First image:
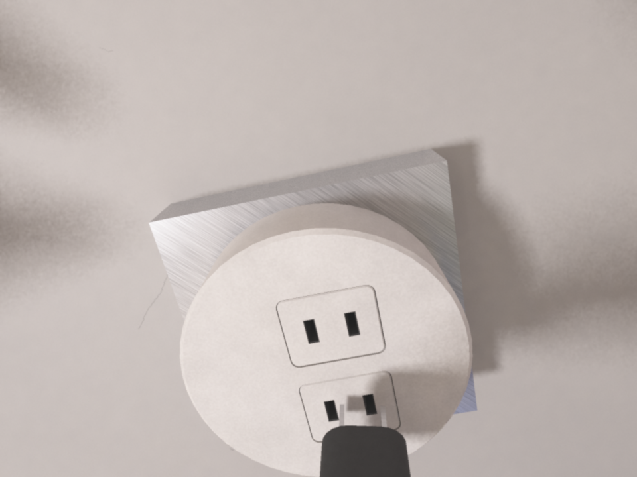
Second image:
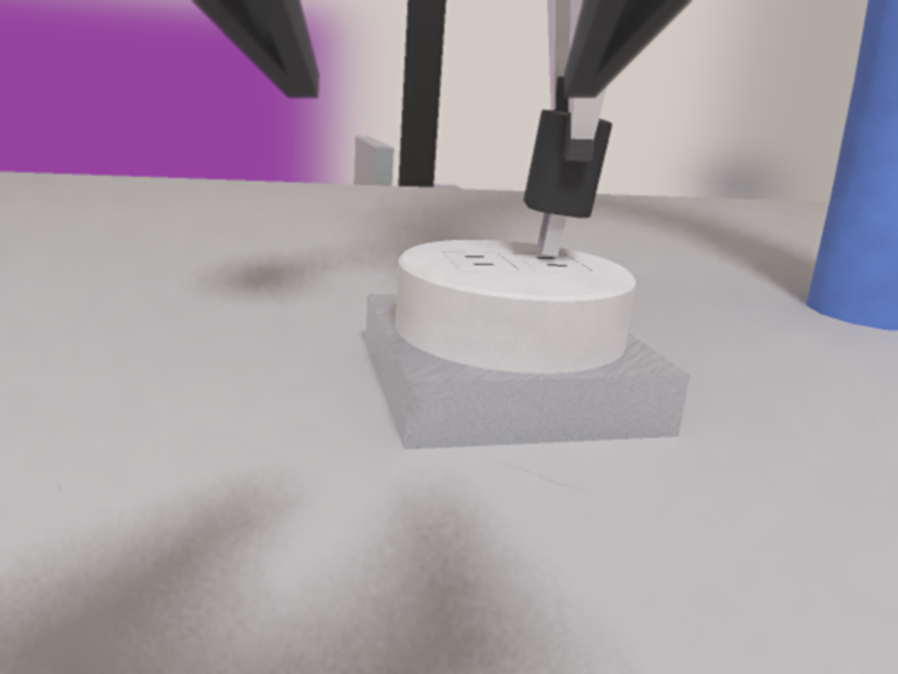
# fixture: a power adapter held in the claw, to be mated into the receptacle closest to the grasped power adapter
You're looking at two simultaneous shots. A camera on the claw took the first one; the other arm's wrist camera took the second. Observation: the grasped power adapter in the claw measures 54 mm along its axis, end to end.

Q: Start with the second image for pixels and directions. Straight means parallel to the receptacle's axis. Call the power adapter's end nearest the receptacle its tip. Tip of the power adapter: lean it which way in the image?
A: Right
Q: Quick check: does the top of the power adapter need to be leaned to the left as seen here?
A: Yes.
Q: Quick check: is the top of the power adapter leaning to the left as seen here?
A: No.
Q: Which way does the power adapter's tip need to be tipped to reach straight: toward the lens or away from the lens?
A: Toward the lens, by 2°.
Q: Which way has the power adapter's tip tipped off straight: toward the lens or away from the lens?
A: Away from the lens, by 2°.
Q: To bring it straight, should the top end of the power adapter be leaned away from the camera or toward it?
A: Lean it 2 degrees away from the camera.
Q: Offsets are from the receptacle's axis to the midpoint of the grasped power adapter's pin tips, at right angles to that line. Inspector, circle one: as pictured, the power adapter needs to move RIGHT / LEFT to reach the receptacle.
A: Right
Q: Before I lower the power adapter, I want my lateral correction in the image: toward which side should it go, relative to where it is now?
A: The right.
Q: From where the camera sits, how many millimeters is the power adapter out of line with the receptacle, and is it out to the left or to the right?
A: 2 mm, to the left
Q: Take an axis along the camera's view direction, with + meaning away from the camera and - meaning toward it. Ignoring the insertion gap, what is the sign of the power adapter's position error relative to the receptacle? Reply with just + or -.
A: +
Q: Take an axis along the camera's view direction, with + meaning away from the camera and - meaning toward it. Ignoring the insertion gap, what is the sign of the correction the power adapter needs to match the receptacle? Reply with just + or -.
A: -
